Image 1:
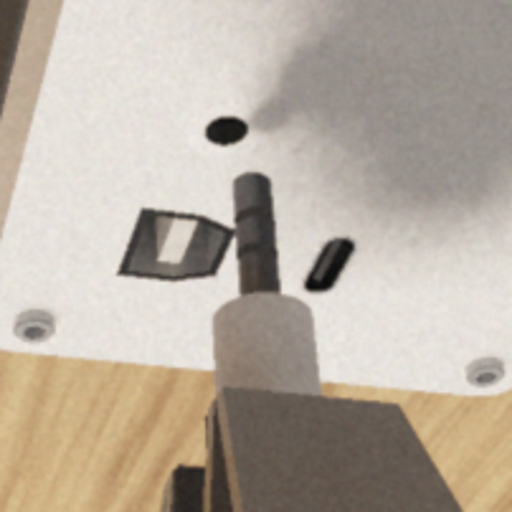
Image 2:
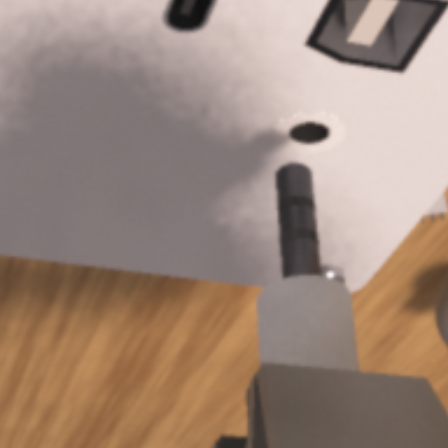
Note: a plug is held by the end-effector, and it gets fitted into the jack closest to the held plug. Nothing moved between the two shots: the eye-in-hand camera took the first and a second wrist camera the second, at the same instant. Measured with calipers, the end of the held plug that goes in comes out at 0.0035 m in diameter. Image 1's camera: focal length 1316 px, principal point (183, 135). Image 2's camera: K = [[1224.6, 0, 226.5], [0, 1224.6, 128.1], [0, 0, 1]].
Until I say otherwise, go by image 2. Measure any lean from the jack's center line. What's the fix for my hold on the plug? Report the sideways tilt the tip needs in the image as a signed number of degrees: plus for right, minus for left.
2°
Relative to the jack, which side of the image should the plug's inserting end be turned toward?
Right
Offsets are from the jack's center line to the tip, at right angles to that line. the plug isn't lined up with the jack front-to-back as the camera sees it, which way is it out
forward, toward the camera
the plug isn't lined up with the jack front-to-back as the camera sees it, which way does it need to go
back, away from the camera
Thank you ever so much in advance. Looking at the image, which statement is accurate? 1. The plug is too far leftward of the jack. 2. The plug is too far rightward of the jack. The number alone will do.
1
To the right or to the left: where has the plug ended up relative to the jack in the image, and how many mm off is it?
To the left, 1.7 mm
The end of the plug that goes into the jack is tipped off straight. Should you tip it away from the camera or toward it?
toward
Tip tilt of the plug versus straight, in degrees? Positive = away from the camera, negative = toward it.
+5°
